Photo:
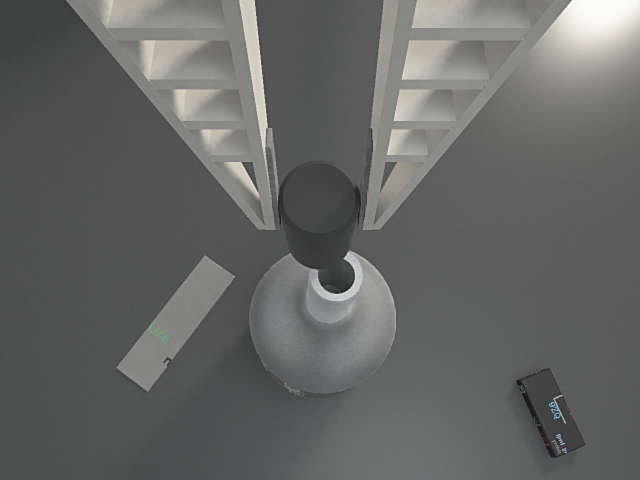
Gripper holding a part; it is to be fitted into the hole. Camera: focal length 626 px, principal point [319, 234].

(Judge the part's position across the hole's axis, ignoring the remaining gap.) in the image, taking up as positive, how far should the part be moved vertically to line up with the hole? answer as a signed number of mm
-2.1 mm
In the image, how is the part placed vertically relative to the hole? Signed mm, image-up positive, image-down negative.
+2.1 mm
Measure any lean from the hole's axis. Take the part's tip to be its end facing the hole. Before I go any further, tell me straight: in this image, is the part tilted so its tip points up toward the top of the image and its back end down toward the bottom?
Yes
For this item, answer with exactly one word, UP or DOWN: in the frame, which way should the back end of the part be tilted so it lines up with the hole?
UP
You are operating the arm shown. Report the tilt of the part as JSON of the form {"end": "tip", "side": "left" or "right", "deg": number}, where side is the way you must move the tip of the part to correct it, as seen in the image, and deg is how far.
{"end": "tip", "side": "left", "deg": 2}
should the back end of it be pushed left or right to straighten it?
right
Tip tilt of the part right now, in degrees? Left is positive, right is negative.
-2°
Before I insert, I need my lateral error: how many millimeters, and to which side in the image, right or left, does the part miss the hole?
5.4 mm, left
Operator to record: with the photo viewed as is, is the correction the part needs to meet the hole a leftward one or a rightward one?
Rightward
